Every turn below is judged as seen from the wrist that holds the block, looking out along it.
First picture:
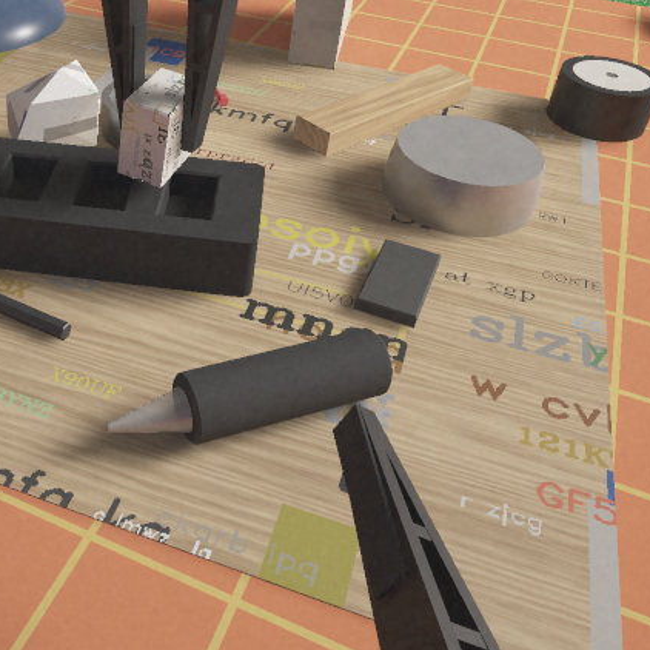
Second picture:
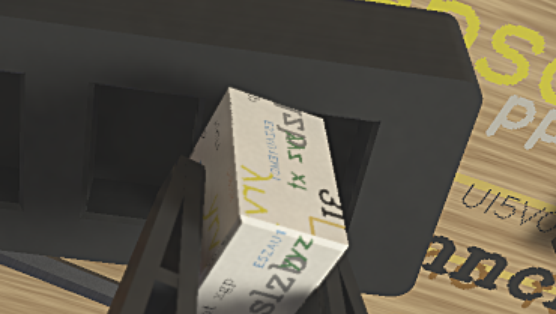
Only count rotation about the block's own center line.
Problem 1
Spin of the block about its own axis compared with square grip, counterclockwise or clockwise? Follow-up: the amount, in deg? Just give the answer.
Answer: 3 degrees counterclockwise
